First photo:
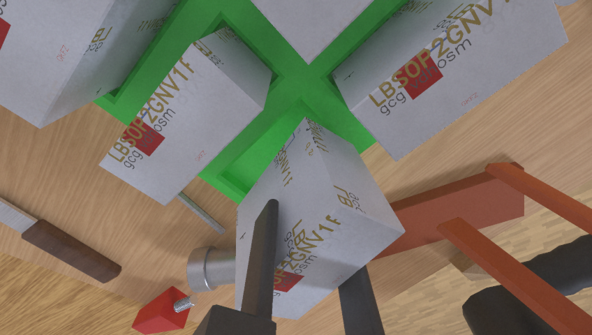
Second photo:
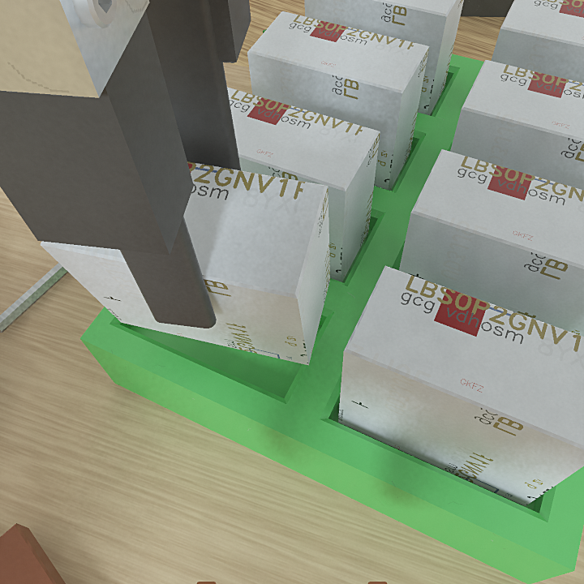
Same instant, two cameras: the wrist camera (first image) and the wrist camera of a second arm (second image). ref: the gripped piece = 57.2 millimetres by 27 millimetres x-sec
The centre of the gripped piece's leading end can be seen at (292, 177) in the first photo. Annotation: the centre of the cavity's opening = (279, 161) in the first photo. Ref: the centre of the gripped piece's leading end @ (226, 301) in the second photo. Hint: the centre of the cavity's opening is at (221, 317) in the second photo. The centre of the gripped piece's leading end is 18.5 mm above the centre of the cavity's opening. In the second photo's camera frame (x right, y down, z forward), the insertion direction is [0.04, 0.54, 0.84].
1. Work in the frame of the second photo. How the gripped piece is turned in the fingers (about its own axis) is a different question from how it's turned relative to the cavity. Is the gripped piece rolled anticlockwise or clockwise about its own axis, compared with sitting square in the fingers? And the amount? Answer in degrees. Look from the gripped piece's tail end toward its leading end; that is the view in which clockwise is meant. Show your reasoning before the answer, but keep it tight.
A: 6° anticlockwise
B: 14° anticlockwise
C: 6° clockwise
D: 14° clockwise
Across its leading end, its midline runs from (139, 283) to (317, 321)
Square in the fingers, that would run from (136, 291) to (319, 312)
So it's rolled about 6° clockwise
Answer: C
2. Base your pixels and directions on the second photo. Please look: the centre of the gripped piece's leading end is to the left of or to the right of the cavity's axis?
Right
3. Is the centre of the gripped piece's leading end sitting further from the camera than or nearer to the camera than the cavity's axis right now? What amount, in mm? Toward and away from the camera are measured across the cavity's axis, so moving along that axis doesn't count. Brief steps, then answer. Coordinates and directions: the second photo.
The second photo: leading end at (226, 301), cavity at (221, 317)
The first photo: leading end at (292, 177), cavity at (279, 161)
Let g be the gap along the axis, d the offset away from the second photo's camera, and s the offset to the right in the second photo
s ≈ 2.7 mm
In the second photo it looks 4.2 mm out along the axis: 0.52 g + 0.85 d - 0.01 s = 4.2
In the first photo it looks 6.2 mm across the axis (right is positive): -1.0 d - 0.05 s = 6.2
Solving: g = 18.5 mm, d = -6.3 mm
Answer: Nearer, 6.3 mm
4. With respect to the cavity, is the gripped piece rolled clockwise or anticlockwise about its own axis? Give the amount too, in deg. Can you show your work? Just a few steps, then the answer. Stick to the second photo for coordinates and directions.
Across its leading end, its midline runs from (139, 283) to (317, 321)
Matched to the cavity, that would run from (147, 267) to (311, 338)
So it's rolled about 11° anticlockwise
Answer: Anticlockwise, 11°
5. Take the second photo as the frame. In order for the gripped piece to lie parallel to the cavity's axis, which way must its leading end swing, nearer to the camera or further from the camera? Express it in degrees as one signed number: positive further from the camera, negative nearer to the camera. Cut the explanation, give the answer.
-9
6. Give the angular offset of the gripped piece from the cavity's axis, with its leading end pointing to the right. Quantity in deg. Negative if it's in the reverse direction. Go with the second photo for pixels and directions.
5
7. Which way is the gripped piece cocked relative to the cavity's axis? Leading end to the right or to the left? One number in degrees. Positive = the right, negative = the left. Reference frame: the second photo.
5
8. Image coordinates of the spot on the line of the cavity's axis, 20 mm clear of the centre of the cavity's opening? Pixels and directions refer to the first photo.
(278, 183)
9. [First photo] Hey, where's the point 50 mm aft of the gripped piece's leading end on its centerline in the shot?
(314, 274)
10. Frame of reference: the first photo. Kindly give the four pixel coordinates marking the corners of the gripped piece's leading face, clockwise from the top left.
(305, 117), (350, 144), (282, 222), (238, 206)
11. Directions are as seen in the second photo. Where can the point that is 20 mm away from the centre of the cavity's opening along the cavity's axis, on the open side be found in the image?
(211, 284)
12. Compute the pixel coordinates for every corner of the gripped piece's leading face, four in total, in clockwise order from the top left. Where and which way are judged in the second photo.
(153, 246), (327, 281), (307, 363), (124, 321)
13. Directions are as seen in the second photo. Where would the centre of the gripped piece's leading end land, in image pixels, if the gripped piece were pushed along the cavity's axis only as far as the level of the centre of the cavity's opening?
(234, 331)
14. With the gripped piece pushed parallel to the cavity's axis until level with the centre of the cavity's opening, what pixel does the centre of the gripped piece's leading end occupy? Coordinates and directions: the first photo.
(292, 157)
